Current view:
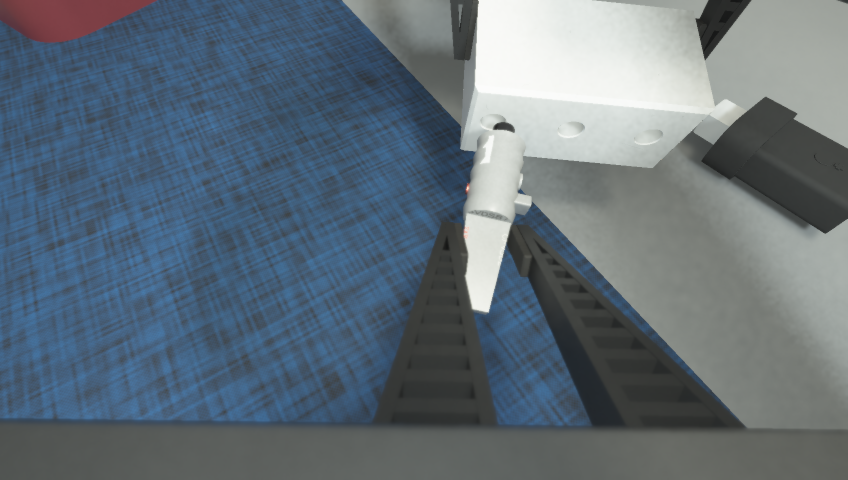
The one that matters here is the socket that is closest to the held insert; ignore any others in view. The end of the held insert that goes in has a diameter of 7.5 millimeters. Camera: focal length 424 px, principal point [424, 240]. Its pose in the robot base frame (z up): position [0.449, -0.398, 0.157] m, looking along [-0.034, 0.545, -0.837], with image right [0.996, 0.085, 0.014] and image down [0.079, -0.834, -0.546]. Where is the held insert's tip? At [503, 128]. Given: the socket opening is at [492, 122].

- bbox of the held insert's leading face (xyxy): [492, 121, 515, 135]
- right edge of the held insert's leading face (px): [515, 129]
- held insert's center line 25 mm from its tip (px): [492, 192]
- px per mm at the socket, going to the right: 3.0
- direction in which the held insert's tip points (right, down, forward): [0.22, -0.90, 0.37]
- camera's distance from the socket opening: 15.3 cm
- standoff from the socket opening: 3 mm
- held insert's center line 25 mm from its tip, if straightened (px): [503, 194]
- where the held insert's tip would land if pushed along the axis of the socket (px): [504, 120]
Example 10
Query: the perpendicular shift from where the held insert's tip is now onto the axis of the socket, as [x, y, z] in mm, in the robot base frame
[-3.6, 0.2, -1.2]
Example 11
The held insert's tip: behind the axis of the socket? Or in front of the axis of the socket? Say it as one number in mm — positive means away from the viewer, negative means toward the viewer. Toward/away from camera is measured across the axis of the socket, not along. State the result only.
-1
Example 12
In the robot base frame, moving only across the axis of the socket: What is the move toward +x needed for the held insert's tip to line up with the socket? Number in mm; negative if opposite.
-4
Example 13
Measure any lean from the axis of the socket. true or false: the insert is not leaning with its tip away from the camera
false
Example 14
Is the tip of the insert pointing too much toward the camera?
No
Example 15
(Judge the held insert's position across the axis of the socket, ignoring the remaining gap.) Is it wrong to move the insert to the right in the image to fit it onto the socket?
Yes
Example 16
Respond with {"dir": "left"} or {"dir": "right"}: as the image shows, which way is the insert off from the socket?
{"dir": "right"}
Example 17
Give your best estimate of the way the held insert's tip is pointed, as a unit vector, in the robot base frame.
[0.13, 0.97, 0.18]
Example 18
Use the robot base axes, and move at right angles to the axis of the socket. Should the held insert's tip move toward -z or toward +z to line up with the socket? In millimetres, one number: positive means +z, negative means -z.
-1
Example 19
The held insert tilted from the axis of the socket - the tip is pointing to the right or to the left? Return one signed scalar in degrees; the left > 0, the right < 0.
-8
